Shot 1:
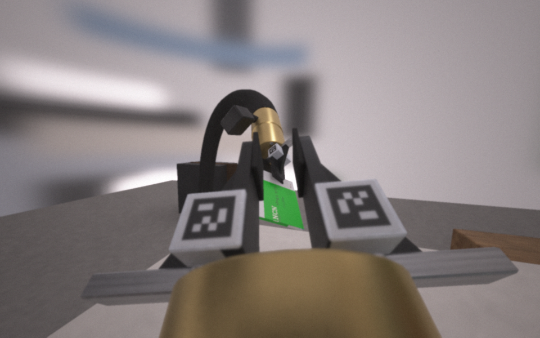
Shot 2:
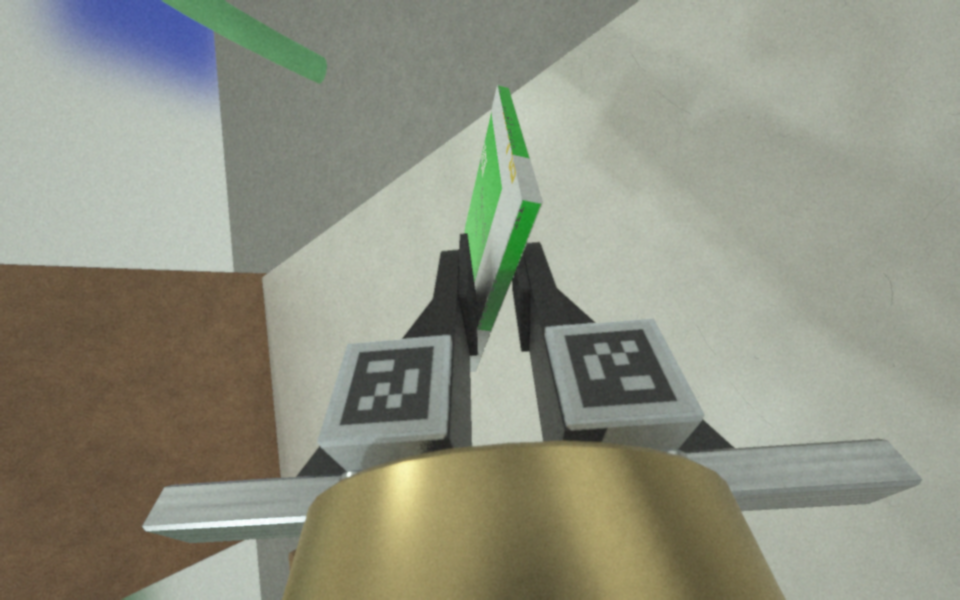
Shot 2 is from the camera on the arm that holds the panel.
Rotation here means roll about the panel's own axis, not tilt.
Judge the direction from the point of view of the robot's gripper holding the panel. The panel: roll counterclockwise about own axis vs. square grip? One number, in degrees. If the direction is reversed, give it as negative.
-18

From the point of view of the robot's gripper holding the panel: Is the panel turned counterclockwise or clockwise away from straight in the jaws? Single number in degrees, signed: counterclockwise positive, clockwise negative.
-18

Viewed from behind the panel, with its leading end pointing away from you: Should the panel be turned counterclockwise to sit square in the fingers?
Yes

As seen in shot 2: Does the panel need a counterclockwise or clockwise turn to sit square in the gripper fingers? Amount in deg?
Counterclockwise, 18 deg
